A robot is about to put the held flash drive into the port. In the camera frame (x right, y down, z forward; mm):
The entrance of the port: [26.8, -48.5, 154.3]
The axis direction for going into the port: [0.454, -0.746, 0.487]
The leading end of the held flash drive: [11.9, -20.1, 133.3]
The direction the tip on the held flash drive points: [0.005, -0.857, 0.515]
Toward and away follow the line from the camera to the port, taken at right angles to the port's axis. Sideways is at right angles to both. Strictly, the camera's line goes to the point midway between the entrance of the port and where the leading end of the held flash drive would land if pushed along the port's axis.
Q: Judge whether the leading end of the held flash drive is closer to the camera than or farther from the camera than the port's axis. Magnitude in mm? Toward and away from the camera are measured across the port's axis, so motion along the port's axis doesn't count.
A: Closer, 2.8 mm

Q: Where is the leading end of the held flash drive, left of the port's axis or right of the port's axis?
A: Right

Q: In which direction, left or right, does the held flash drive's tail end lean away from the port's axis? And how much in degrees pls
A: Right, 26°
